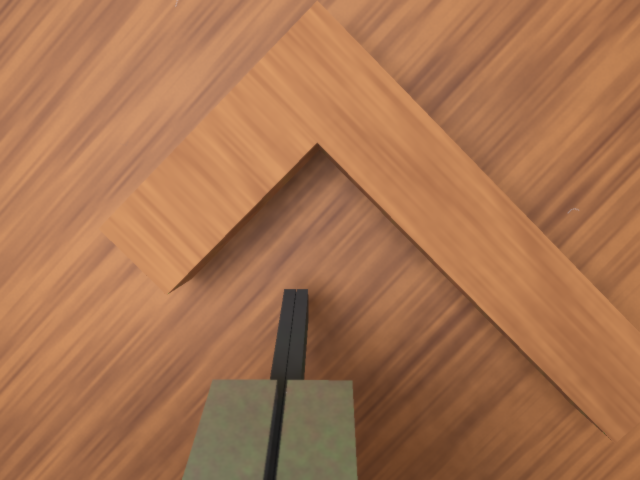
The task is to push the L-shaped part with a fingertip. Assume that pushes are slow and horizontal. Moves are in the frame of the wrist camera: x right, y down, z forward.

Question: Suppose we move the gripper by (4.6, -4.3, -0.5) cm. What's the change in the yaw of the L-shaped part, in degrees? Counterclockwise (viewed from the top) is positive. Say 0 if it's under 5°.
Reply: 0

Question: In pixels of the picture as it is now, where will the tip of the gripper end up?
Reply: (460, 151)

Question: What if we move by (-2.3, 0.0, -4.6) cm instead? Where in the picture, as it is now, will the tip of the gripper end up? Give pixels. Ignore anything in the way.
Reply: (175, 327)
